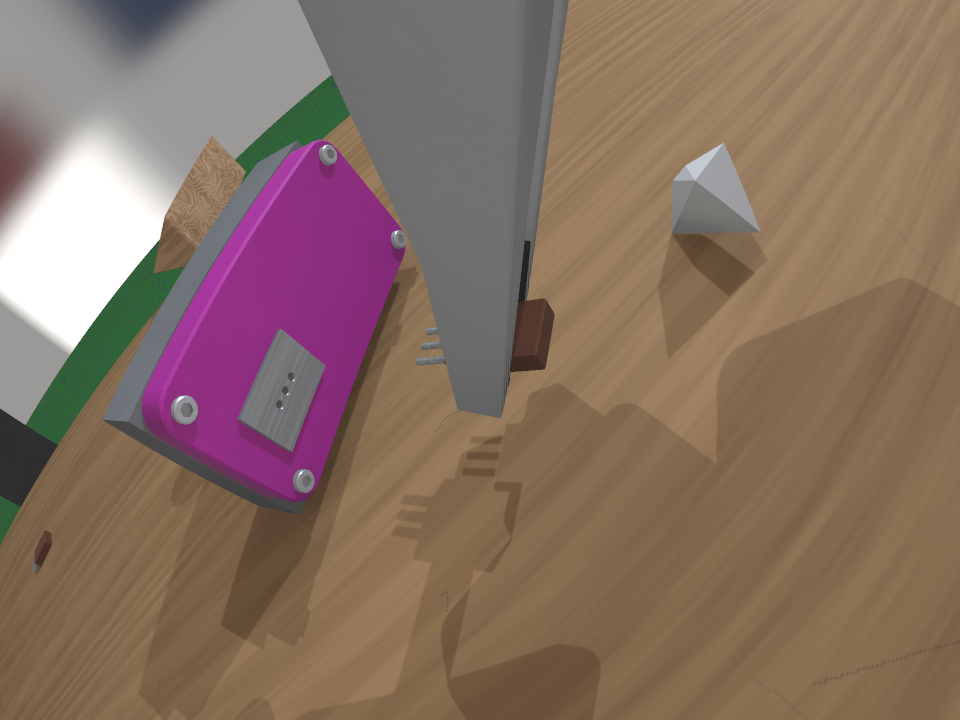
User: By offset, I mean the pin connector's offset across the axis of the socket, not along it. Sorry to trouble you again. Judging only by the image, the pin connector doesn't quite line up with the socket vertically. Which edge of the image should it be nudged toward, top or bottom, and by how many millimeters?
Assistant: Bottom, 6.4 mm
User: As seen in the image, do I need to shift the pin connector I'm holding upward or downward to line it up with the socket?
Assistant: downward
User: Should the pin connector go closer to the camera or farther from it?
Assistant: Closer
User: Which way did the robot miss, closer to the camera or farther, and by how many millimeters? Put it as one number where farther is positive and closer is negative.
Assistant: +9.4 mm
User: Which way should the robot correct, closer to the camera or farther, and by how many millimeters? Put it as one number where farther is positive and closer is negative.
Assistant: -9.4 mm
